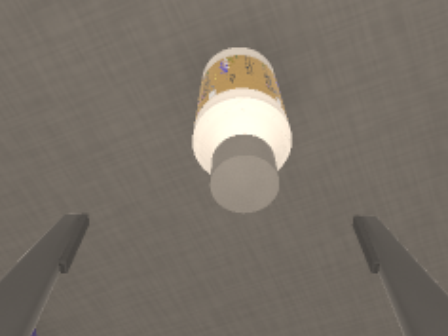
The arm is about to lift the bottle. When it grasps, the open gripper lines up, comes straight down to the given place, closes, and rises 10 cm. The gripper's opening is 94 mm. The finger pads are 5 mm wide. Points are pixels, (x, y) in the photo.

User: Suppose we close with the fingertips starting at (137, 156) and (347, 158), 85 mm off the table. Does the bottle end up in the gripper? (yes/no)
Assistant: yes
